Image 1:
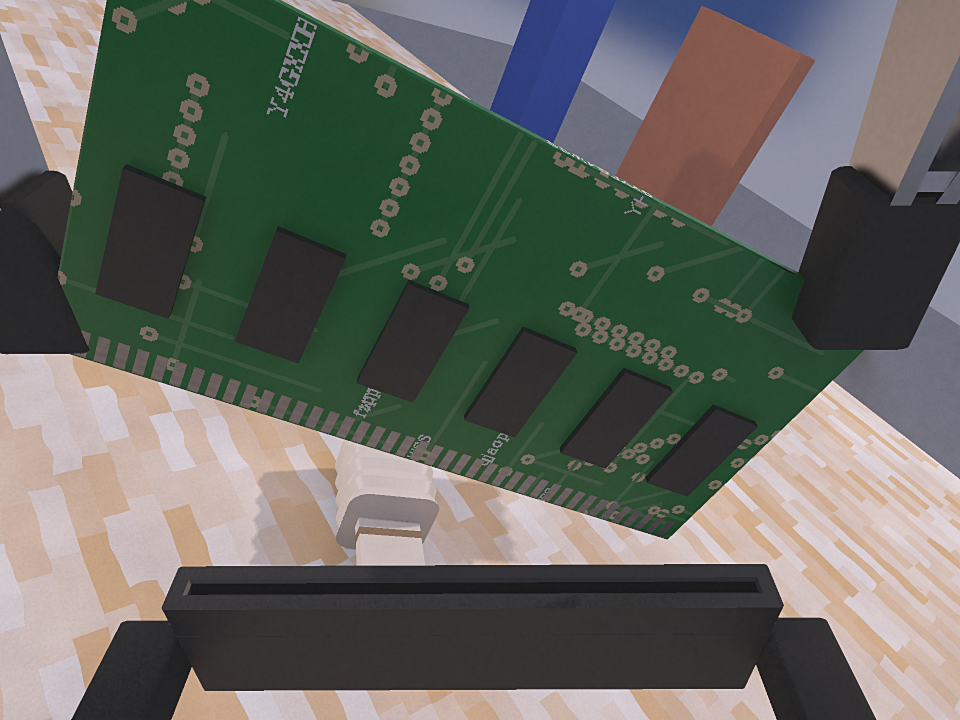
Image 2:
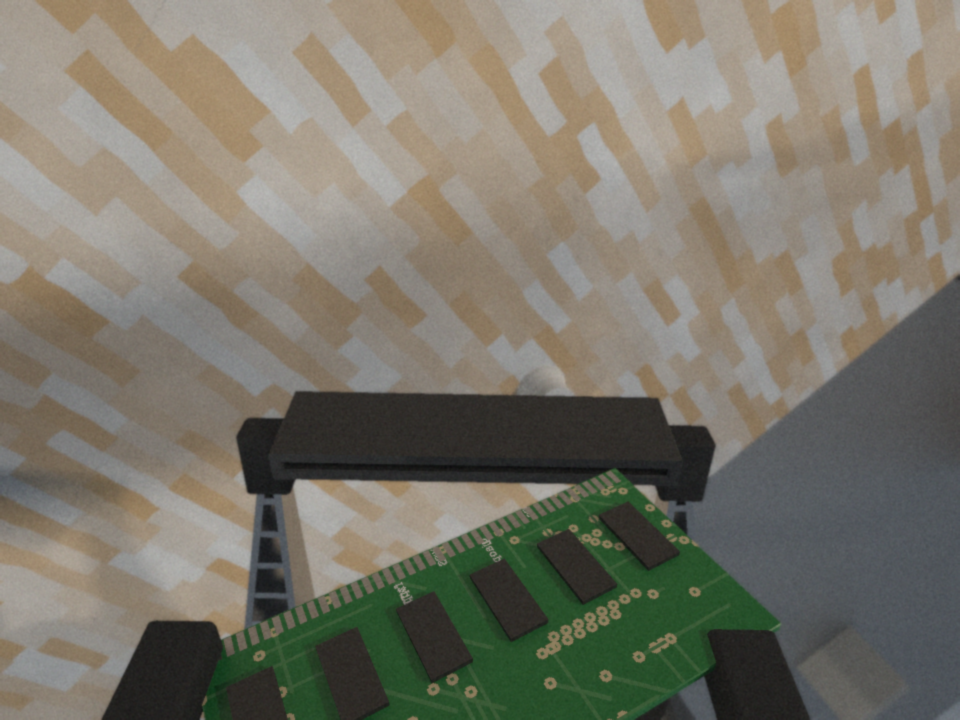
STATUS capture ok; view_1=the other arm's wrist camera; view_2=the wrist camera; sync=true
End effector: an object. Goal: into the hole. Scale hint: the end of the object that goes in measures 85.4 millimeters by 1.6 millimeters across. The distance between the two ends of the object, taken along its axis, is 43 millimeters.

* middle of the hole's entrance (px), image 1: [472, 586]
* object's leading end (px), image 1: [407, 455]
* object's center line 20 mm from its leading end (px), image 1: [478, 342]
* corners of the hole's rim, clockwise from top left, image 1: [202, 581], [743, 579], [747, 590], [197, 593]
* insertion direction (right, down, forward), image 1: [0.01, 0.80, 0.60]
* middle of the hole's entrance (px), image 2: [475, 470]
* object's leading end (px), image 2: [431, 550]
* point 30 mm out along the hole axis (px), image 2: [474, 580]
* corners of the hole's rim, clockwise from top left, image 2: [290, 463], [660, 470], [659, 476], [291, 470]
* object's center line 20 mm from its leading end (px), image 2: [480, 632]
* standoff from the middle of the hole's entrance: 25 mm
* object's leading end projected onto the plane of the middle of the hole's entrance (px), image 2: [438, 461]
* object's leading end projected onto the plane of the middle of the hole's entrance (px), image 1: [419, 572]
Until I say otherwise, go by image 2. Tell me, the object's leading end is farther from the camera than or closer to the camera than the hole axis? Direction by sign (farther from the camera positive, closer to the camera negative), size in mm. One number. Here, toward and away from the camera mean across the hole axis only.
-2
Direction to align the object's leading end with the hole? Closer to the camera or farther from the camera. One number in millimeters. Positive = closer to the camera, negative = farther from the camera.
-2
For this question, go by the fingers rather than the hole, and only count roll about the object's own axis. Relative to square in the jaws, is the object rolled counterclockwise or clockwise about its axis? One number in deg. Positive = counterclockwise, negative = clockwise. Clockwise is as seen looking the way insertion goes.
+5
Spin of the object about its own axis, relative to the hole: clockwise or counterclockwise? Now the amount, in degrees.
4° counterclockwise
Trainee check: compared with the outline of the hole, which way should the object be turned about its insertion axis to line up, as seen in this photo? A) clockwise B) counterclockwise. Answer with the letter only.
A
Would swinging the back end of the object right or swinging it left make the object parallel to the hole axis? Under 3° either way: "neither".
left
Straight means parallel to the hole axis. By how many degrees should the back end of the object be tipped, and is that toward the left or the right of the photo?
28°, toward the left.
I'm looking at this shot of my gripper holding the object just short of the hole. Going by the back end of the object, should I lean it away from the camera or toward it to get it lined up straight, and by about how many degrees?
Away from the camera, 3°
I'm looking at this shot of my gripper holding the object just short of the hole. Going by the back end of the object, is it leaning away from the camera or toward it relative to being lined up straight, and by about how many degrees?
Toward the camera, 3°
